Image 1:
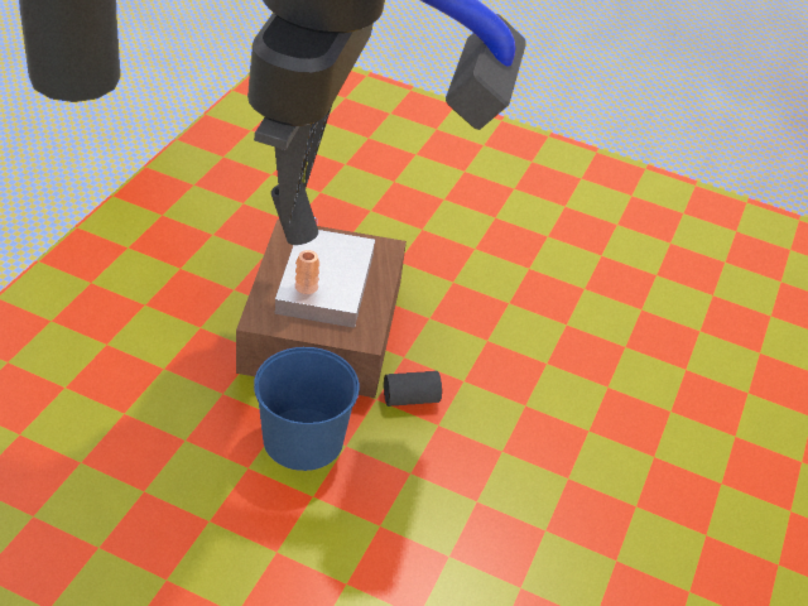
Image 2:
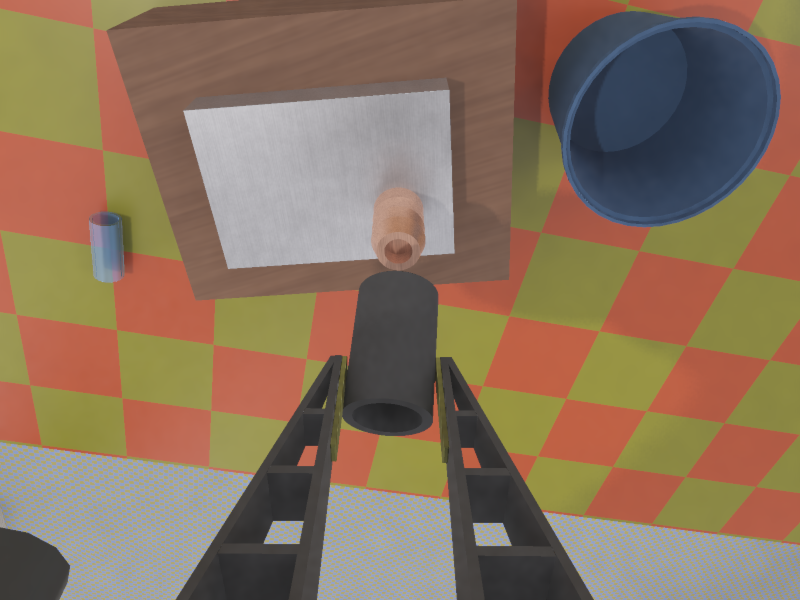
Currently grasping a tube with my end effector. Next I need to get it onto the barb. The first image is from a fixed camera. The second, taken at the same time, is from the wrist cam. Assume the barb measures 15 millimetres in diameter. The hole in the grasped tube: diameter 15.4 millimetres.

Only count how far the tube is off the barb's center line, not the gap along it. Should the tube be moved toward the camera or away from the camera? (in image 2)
toward the camera

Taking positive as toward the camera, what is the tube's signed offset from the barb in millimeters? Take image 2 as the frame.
-4.0 mm

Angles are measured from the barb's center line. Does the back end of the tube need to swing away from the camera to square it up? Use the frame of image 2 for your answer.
No

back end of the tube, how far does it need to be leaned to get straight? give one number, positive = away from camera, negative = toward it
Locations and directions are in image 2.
-21°

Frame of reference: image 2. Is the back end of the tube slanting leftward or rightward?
It slants leftward.
